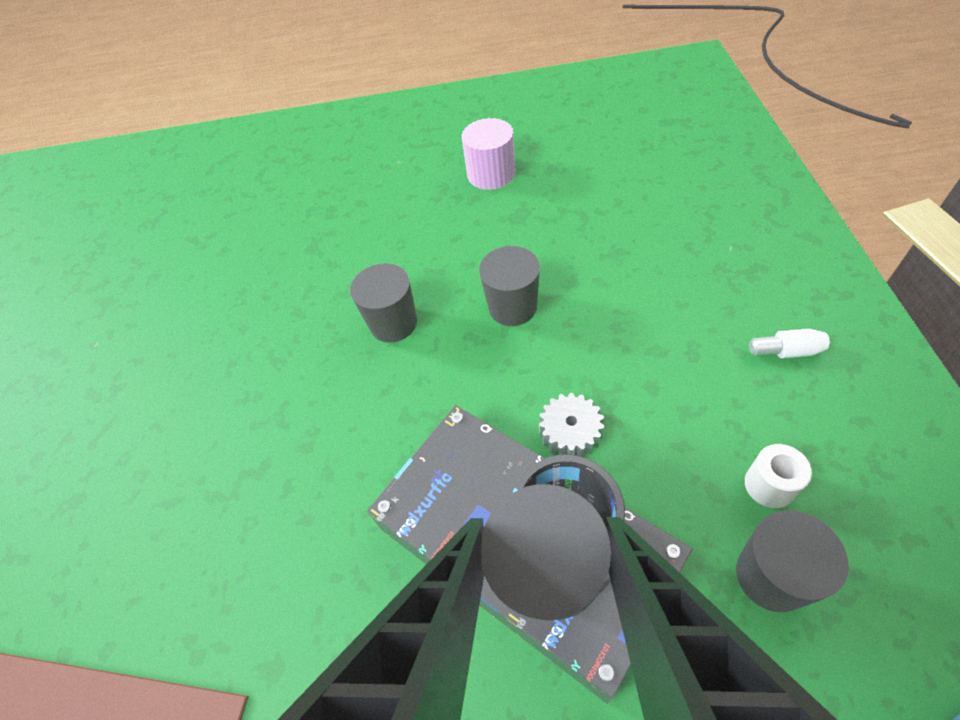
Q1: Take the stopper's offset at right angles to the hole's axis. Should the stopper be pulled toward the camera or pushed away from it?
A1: pushed

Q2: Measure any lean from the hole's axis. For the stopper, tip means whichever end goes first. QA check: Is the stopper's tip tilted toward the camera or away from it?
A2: The tip is tilted 7° away from the camera.

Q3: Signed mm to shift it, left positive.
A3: -3.2 mm

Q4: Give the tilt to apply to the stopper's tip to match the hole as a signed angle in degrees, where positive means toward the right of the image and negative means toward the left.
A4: -4°

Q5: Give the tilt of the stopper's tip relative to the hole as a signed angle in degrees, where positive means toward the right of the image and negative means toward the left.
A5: +4°

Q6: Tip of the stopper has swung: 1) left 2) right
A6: 2
